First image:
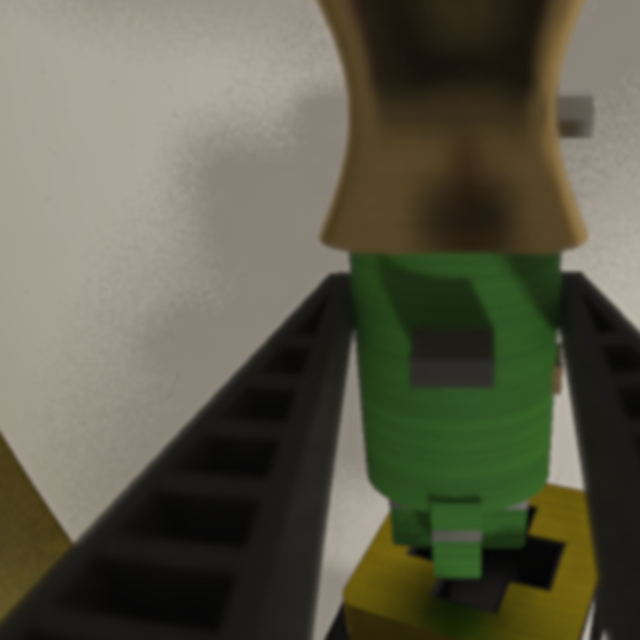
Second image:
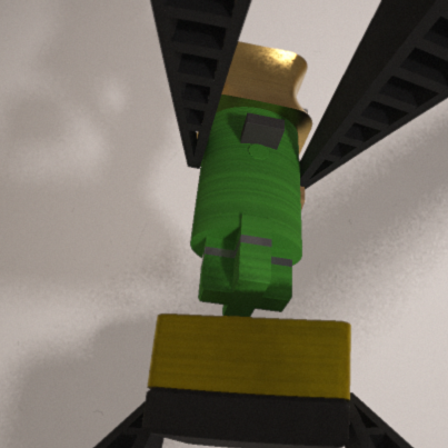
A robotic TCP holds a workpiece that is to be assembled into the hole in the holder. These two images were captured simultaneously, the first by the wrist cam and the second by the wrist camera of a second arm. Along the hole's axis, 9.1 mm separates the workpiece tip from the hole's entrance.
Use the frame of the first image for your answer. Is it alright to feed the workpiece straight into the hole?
No. Tilt the workpiece's back end 5° toward the camera, pivoting on its tip. Twist it 18° clockwise, as seen from its back end. Shift the workpiece 5 mm right and 4 mm away from the camera. Then guide it straight in.

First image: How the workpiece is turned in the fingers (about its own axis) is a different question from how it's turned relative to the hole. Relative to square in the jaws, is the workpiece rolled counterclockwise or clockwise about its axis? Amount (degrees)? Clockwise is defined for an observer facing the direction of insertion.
2° clockwise
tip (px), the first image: [458, 533]
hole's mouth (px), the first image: [487, 549]
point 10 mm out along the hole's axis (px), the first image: [489, 514]
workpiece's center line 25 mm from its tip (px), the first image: [457, 417]
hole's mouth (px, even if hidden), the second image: [258, 344]
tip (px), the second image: [244, 301]
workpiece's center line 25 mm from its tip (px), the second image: [248, 216]
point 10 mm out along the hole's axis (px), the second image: [261, 305]
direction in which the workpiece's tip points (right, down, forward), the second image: [-0.03, 0.90, -0.44]
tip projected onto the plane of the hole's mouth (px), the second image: [241, 338]
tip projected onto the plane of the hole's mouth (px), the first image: [458, 565]

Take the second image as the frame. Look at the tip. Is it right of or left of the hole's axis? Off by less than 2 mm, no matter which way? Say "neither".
left

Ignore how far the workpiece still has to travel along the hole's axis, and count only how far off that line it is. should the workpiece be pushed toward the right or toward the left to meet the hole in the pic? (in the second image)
toward the right
